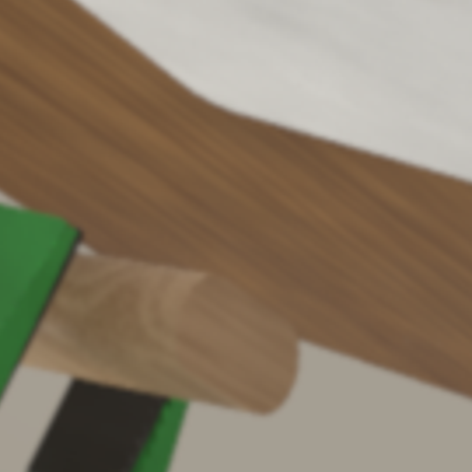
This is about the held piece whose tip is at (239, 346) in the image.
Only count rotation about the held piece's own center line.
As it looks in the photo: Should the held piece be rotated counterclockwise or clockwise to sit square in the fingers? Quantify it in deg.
clockwise, 6 deg
